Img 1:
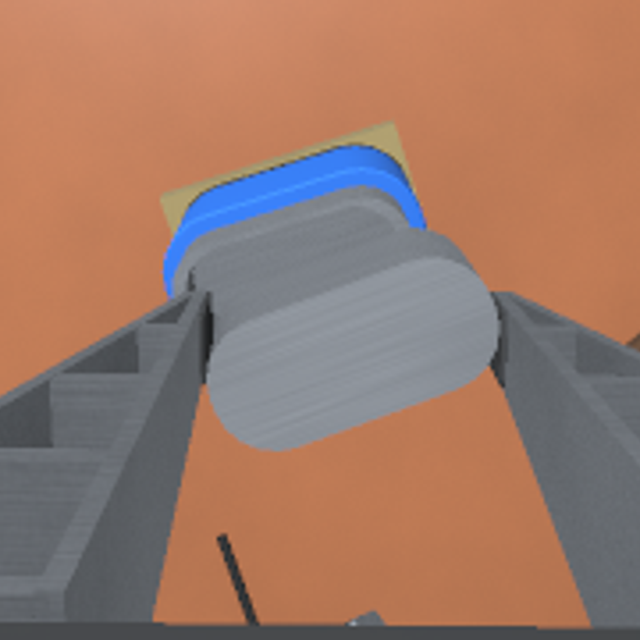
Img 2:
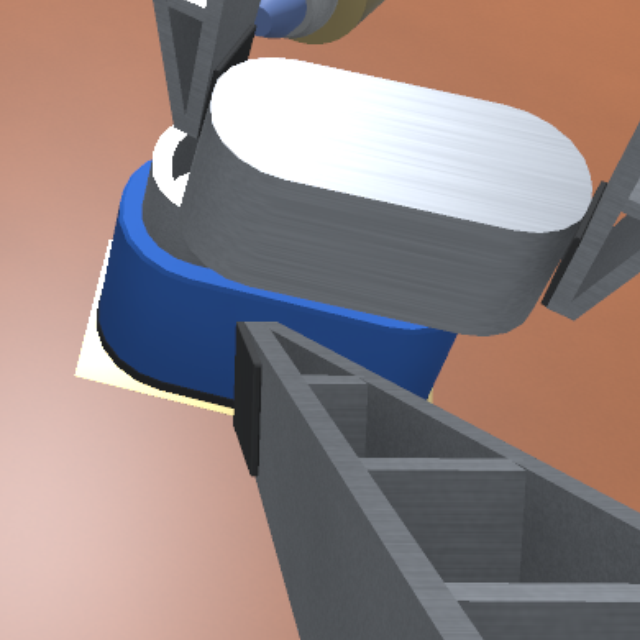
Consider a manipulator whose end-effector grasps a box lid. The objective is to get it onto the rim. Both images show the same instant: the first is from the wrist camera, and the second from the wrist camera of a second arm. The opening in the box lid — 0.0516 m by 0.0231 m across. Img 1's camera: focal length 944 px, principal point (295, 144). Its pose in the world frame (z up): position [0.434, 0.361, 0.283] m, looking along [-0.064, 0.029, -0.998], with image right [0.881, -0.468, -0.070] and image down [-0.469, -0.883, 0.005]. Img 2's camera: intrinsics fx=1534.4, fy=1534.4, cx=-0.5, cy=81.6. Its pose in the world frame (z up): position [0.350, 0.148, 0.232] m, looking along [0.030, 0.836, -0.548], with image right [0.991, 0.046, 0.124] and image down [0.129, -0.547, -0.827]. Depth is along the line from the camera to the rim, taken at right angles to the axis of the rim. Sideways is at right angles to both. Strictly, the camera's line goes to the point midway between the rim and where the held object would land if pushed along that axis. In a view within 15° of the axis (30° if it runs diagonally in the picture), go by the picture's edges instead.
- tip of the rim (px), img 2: (312, 189)
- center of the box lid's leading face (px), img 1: (345, 314)
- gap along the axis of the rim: 1.3 mm
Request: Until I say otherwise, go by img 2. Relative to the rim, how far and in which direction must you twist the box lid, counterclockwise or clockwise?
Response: Twist it 3° clockwise.
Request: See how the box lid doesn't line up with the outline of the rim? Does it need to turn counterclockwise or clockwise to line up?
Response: clockwise
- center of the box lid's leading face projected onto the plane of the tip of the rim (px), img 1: (345, 312)
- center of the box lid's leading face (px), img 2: (355, 247)
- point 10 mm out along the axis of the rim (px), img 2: (326, 145)
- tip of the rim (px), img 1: (293, 273)
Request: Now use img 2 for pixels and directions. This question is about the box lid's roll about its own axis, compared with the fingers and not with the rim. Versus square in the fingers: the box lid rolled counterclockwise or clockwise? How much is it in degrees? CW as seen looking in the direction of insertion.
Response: 21° counterclockwise
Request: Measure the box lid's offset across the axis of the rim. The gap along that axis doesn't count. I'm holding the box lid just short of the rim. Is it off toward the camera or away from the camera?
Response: It's off toward the camera.
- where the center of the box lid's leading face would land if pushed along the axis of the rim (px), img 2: (353, 253)
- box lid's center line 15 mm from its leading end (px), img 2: (384, 179)
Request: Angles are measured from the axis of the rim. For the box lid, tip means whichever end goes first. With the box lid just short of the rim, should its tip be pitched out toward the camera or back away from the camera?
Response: Back away from the camera
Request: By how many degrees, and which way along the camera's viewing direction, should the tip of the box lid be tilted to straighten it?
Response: 2° away from the camera
